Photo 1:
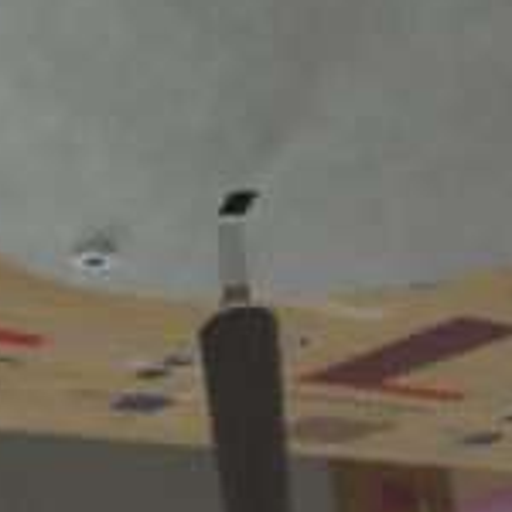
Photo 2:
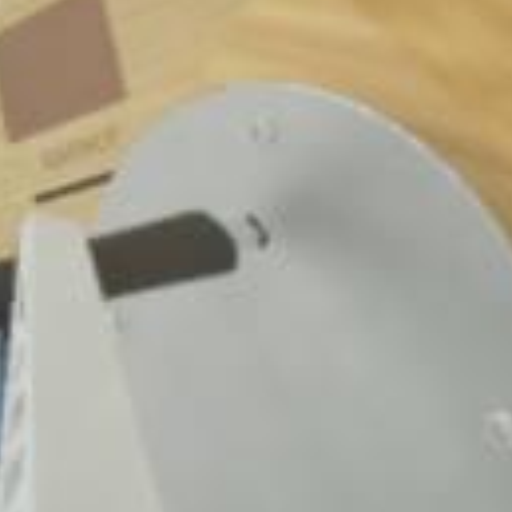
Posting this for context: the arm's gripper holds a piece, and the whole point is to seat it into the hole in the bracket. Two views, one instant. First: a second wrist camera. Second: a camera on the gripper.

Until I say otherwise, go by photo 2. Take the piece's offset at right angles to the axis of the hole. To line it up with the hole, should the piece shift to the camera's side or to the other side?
the other side
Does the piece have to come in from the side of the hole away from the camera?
No
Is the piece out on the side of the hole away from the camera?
No
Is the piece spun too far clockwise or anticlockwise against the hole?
anticlockwise
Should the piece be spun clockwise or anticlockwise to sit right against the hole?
clockwise
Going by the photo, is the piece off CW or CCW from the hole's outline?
It's off 10° CCW.
